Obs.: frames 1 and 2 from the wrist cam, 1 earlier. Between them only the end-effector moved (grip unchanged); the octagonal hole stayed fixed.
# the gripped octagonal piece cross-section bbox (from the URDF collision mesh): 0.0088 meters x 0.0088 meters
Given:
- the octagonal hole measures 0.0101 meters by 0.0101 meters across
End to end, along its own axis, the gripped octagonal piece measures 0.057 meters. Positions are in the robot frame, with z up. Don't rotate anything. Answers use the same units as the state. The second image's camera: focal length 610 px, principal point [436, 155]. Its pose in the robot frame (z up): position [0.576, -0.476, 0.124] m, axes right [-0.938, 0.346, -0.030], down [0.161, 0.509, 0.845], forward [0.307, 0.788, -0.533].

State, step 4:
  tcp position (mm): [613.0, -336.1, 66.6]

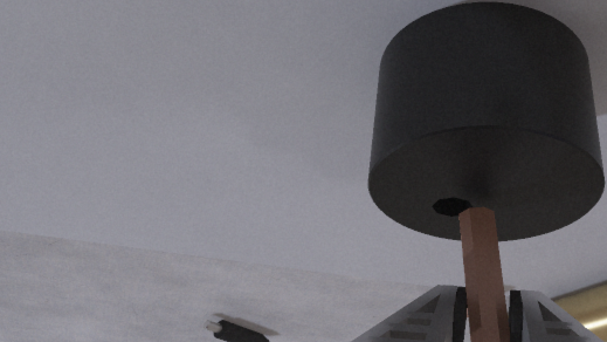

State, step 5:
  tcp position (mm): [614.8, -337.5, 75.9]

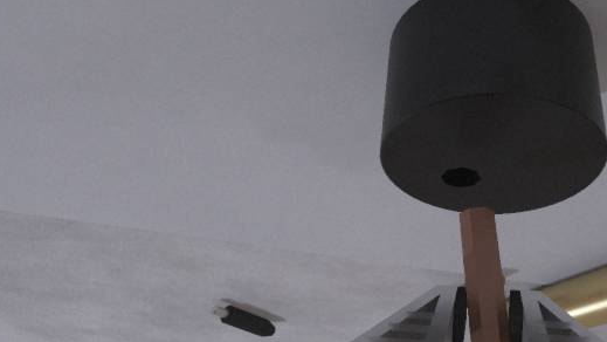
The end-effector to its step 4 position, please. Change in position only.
[-1.8, 1.4, -9.3]
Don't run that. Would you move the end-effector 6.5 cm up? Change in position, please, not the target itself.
[0.0, 0.0, 65.0]
